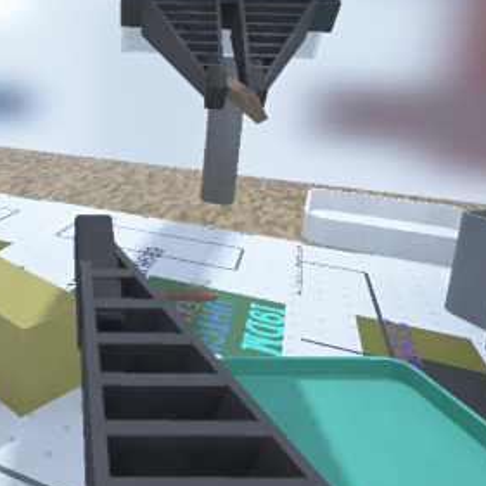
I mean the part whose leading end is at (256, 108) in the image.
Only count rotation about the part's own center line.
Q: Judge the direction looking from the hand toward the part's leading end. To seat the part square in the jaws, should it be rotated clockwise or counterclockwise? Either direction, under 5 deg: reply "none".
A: Counterclockwise
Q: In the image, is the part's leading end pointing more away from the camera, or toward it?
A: Toward
